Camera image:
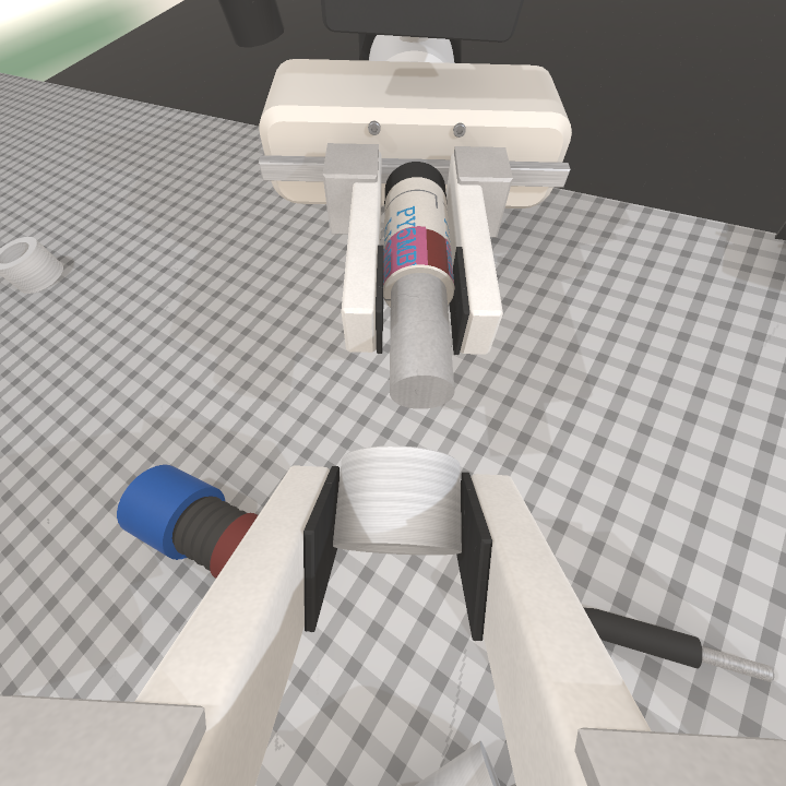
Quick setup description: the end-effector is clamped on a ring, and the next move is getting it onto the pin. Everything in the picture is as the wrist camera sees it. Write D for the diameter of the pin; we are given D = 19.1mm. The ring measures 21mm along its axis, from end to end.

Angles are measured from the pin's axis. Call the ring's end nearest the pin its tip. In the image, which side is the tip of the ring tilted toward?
Right

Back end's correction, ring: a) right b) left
a

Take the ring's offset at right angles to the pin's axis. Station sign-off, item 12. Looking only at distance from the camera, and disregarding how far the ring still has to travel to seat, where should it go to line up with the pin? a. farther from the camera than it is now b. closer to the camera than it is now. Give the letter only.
a

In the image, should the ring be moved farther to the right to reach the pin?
Yes

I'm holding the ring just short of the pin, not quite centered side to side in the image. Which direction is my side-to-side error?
Leftward.

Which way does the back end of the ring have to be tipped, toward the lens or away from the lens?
Toward the lens

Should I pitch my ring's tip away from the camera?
Yes.

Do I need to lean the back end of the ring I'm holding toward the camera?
Yes.
